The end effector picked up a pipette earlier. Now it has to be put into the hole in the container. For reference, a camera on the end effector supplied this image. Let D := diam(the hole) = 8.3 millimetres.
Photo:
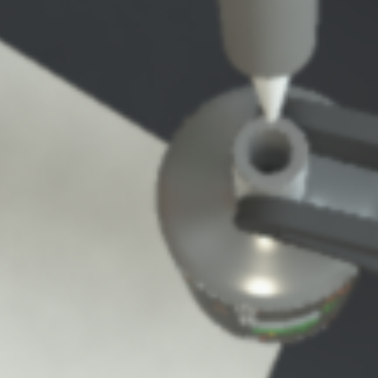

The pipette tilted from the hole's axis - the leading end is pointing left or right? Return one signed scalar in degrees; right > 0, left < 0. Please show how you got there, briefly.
Leading end at (271, 117)
30 mm back along its center line: (269, 37)
If it were straight, that would be at (271, 59)
The difference has a component of 2.3 px left
At about 7.48 px/mm, that's 2.3 / 7.48 = 0.3 mm
Its rear end leans asin(0.3 / 30) = 1° that way, so its leading end points right
So: 1

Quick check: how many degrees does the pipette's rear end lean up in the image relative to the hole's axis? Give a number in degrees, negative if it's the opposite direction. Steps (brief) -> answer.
Leading end at (271, 117)
30 mm back along its center line: (269, 37)
If it were straight, that would be at (271, 59)
The difference has a component of 21.8 px up in the image
At about 7.16 px/mm, that's 21.8 / 7.16 = 3.0 mm
Its rear end leans asin(3.0 / 30) = 6° that way, so its leading end points down in the image
So: 6
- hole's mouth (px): (269, 151)
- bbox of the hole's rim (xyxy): [246, 128, 293, 174]
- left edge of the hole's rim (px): (246, 151)
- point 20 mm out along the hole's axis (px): (269, 122)
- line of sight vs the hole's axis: 13°
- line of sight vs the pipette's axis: 21°
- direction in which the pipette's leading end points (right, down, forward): [0.03, 0.29, 0.96]
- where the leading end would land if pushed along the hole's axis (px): (271, 152)
